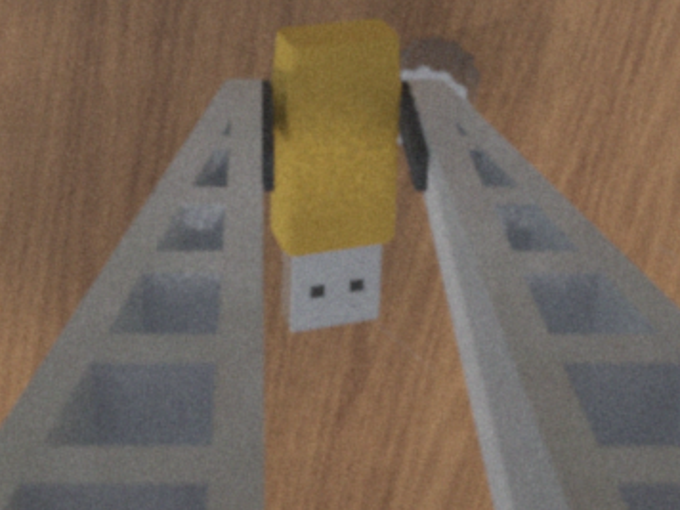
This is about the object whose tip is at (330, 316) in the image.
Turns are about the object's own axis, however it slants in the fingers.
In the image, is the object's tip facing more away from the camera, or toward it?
Away
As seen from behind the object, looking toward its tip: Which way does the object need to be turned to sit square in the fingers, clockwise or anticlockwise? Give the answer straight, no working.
Clockwise
